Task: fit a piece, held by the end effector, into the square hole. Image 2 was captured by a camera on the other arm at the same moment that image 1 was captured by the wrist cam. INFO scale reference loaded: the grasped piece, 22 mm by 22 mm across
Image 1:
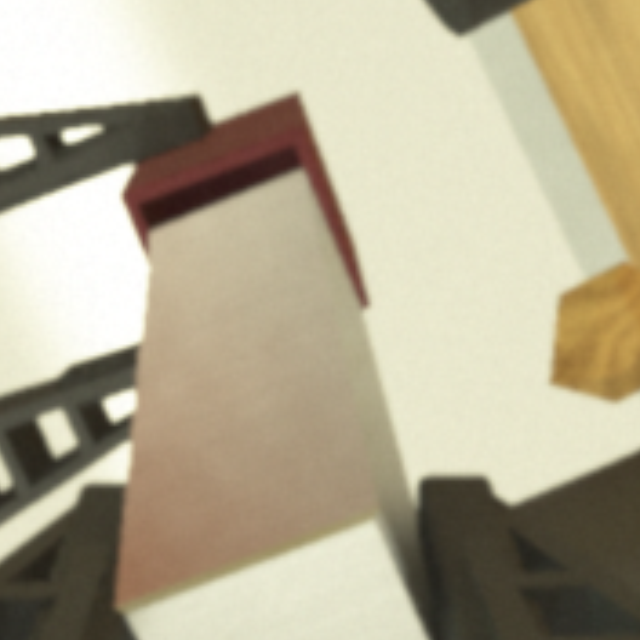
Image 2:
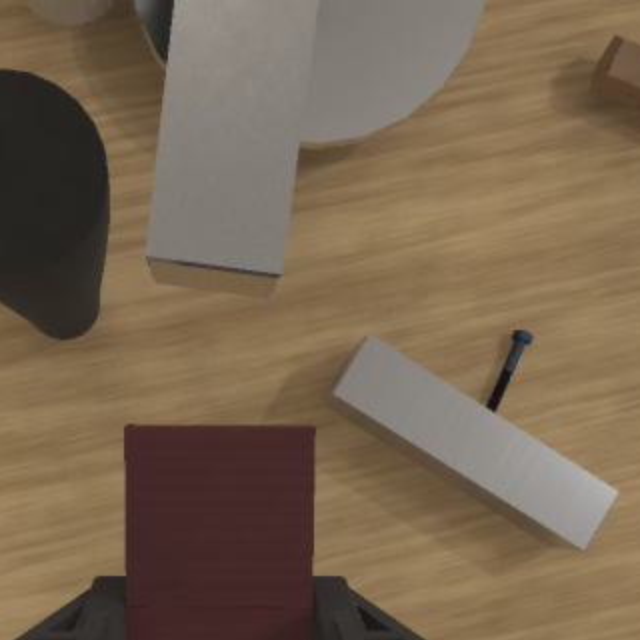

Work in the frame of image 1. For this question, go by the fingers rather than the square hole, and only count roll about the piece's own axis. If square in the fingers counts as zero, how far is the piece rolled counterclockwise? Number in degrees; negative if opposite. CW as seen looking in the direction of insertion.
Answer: 21
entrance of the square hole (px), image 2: (221, 426)
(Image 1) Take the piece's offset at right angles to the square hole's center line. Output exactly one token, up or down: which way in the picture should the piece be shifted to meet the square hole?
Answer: down
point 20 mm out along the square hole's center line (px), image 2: (221, 307)
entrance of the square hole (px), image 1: (245, 252)
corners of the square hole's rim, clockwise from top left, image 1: (137, 203), (294, 144), (352, 299), (198, 355)
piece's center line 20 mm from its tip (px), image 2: (227, 160)
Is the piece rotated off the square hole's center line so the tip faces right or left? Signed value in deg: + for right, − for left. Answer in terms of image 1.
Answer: -2
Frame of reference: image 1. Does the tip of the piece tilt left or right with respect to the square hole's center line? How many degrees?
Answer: left, 2°
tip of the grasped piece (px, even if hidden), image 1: (258, 271)
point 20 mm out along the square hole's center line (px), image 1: (243, 281)
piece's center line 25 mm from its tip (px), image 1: (265, 339)
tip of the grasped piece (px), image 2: (212, 281)
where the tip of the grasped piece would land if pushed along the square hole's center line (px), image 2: (212, 426)
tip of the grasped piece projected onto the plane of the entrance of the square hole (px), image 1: (259, 235)
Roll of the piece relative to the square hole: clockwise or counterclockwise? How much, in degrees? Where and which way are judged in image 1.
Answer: counterclockwise, 2°
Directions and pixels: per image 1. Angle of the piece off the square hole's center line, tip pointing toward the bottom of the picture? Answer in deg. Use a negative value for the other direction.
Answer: -7
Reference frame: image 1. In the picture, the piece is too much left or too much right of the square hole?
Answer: Too much right
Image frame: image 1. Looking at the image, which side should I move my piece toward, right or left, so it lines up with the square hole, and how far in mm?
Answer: Left, 2 mm
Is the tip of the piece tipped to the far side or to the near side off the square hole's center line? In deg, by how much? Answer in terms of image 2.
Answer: 0°
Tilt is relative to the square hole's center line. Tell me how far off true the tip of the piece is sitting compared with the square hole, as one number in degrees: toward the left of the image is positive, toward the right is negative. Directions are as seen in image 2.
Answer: 7°
